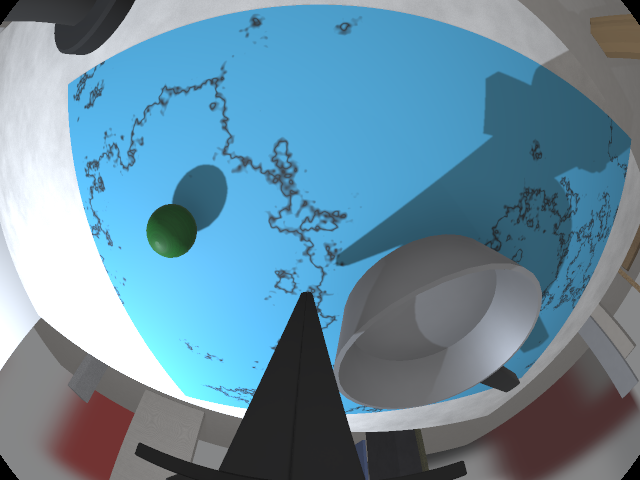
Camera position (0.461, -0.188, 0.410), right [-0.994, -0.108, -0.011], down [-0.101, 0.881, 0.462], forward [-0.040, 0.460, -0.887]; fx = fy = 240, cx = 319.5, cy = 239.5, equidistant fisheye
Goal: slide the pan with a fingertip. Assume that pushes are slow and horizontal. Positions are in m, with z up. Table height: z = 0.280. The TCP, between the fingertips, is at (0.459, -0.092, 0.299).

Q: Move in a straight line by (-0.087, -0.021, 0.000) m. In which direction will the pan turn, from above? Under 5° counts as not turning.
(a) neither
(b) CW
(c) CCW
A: b
